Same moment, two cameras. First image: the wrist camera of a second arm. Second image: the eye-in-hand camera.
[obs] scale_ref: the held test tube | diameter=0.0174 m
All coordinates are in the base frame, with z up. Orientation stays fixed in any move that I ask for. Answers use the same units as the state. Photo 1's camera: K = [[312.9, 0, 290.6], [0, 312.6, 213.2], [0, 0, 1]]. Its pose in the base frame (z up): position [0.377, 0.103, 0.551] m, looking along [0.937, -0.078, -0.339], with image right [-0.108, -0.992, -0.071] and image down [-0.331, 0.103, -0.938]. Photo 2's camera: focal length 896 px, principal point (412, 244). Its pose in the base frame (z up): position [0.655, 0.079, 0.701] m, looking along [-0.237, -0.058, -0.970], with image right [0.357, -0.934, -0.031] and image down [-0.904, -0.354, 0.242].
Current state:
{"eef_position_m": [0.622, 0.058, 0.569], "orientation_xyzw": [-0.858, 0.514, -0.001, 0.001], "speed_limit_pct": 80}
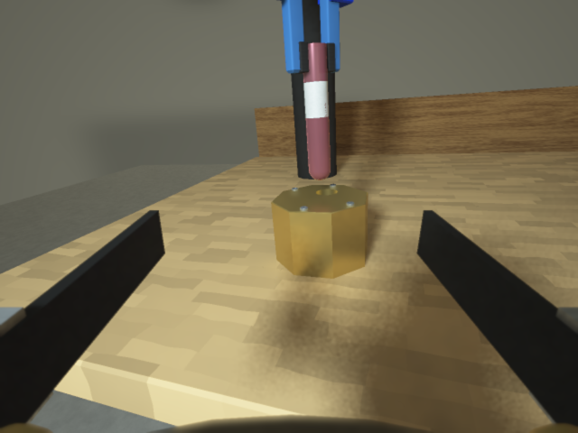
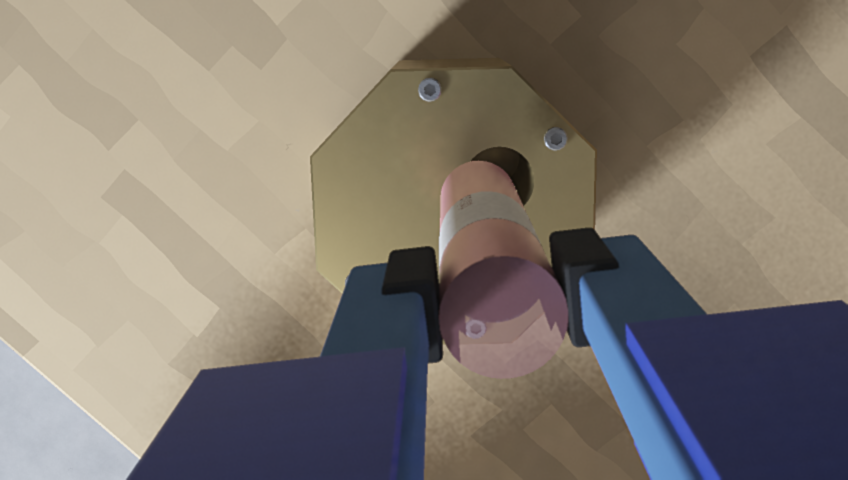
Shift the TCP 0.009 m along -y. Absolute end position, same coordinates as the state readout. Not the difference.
[0.622, 0.049, 0.569]
